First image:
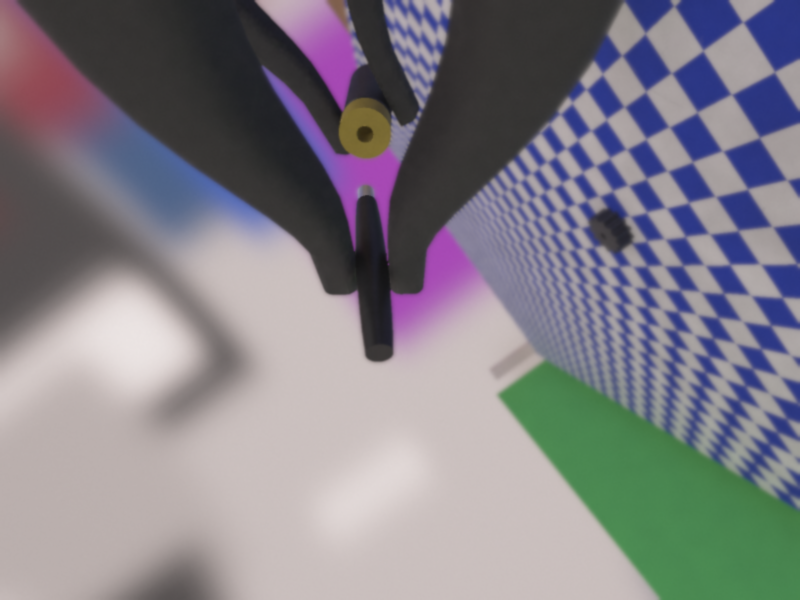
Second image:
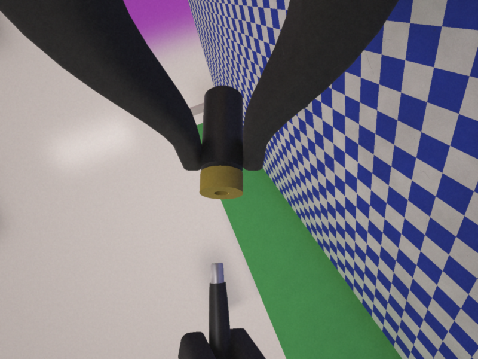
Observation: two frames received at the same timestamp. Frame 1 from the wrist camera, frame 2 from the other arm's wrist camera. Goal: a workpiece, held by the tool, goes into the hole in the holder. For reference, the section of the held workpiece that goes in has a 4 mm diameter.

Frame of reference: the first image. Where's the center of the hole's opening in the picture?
(365, 134)

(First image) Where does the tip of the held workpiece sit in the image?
(365, 190)

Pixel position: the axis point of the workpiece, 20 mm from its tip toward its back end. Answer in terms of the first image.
(370, 244)

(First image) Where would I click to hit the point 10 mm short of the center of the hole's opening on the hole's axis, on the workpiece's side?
(363, 151)

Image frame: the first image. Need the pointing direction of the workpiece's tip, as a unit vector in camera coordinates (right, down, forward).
[-0.10, -0.73, 0.68]

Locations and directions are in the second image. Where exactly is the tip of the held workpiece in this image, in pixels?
(216, 263)

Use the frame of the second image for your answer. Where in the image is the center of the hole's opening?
(221, 193)

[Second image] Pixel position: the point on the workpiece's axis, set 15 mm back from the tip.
(218, 316)

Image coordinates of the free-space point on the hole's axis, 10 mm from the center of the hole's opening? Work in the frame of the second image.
(220, 225)

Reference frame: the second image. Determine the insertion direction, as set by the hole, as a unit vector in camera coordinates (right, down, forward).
[0.00, -0.94, 0.33]

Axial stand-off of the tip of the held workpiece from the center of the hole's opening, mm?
20.7 mm

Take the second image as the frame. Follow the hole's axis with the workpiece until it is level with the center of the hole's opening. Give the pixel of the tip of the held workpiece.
(218, 197)

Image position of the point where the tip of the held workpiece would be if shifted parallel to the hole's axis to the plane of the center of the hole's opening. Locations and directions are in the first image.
(369, 150)

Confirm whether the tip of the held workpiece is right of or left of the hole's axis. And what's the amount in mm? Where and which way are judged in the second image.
0.8 mm left

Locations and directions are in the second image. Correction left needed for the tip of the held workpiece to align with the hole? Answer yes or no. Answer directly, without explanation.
no

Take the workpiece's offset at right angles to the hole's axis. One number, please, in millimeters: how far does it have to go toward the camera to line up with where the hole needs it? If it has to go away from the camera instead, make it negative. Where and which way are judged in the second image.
+4.4 mm

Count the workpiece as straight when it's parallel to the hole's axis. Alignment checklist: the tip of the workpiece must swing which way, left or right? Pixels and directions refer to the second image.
right

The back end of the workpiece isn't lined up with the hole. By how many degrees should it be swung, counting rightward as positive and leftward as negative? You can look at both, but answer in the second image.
-4°

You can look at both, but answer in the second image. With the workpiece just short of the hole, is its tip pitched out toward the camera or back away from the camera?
Out toward the camera

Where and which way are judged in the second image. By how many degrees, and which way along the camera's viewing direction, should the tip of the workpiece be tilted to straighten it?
5° away from the camera

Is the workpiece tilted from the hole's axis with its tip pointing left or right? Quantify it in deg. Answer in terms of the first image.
6° left
